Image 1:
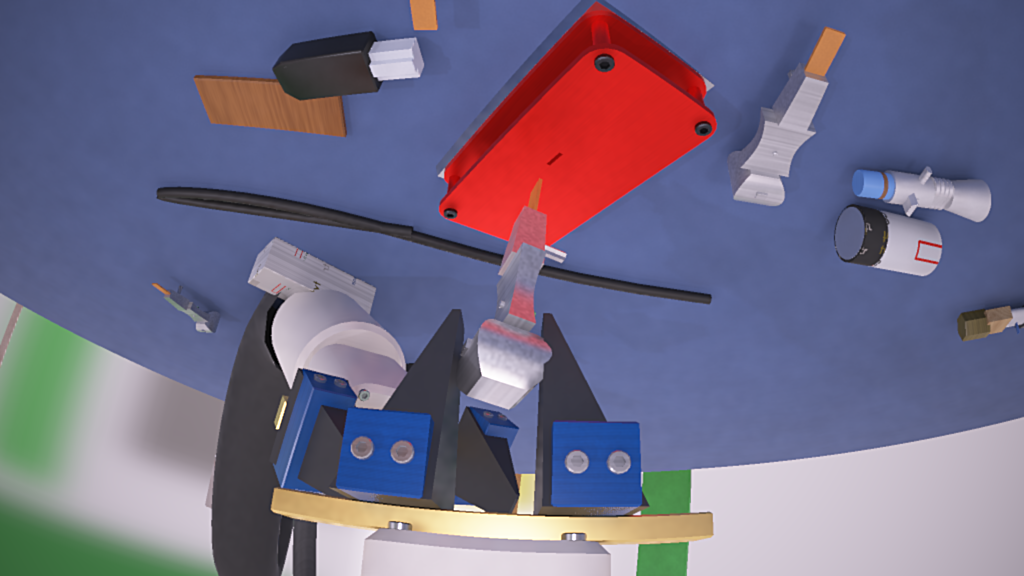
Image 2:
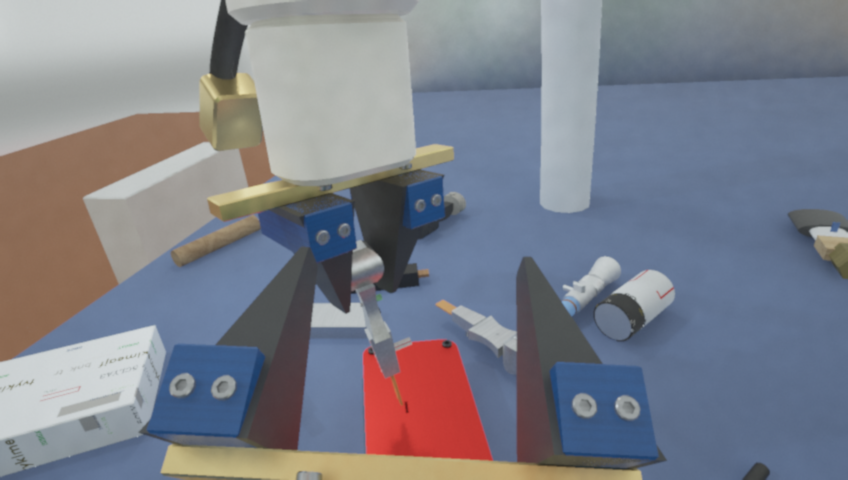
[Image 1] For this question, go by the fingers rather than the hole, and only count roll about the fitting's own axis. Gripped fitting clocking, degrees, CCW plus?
-21.1°
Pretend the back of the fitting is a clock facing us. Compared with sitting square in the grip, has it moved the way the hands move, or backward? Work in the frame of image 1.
It has moved the way the hands move, 21.1°.
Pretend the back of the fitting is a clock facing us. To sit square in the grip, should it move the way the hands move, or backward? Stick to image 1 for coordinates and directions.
It should move backward, 21.1°.
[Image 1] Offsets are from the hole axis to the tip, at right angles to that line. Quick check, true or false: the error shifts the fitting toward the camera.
False
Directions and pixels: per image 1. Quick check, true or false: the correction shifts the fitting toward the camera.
True
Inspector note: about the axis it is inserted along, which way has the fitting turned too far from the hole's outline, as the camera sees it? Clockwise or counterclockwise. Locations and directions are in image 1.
counterclockwise
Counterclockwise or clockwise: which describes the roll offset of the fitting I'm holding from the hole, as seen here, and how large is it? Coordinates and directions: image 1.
Counterclockwise, 12.1°.
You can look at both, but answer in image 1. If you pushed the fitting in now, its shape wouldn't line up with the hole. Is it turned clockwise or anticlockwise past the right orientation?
It's turned anticlockwise past it.
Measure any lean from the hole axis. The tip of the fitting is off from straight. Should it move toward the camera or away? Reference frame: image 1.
toward
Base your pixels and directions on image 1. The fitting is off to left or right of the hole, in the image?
Left
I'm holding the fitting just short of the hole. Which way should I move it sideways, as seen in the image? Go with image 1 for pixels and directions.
Right.
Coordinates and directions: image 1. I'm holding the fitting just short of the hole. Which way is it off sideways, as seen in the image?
Left.
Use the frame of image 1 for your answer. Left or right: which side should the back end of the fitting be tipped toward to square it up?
Right
